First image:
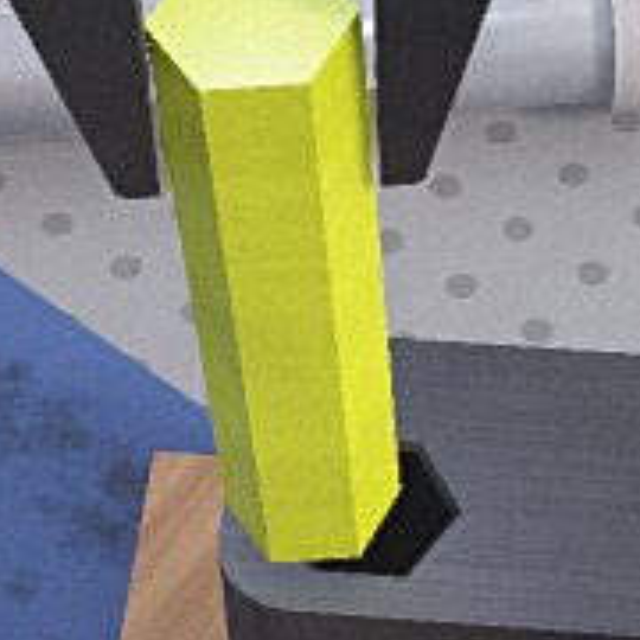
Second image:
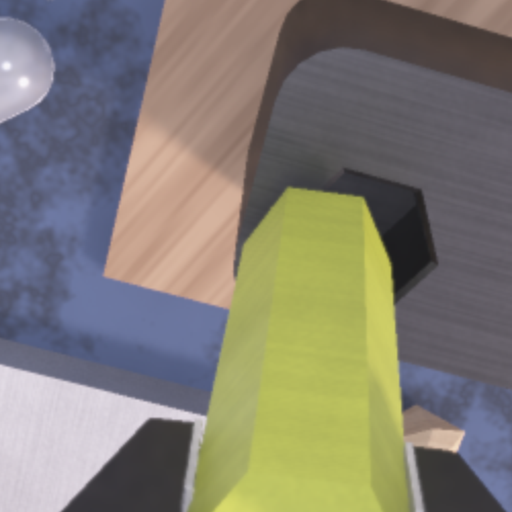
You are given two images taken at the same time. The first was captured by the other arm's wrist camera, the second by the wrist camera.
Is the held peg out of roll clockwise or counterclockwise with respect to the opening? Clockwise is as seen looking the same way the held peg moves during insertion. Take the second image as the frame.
counterclockwise
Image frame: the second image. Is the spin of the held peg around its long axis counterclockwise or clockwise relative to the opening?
counterclockwise
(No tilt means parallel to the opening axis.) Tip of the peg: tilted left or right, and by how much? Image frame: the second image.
Right by 2°
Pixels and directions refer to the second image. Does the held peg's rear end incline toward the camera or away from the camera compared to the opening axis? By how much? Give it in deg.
away, 1 degree
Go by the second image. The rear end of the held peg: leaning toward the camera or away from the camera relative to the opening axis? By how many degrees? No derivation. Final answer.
away, 1 degree
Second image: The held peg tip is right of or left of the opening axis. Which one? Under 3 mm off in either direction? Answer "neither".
left
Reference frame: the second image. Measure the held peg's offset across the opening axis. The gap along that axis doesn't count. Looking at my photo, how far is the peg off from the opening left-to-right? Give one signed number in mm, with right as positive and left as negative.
-6 mm
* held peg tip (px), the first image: [312, 496]
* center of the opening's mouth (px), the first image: [366, 505]
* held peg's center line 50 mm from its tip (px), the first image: [277, 221]
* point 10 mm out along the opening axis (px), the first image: [364, 455]
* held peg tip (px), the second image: [317, 254]
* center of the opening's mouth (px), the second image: [362, 244]
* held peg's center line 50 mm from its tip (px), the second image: [306, 414]
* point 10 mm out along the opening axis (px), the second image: [365, 268]
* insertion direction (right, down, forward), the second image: [-0.02, -0.45, 0.89]
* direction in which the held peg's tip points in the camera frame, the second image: [0.02, -0.46, 0.89]
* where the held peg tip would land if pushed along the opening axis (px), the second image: [316, 245]
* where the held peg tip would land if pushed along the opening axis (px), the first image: [313, 514]
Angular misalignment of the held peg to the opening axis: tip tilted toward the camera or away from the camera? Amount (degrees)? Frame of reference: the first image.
away, 1 degree
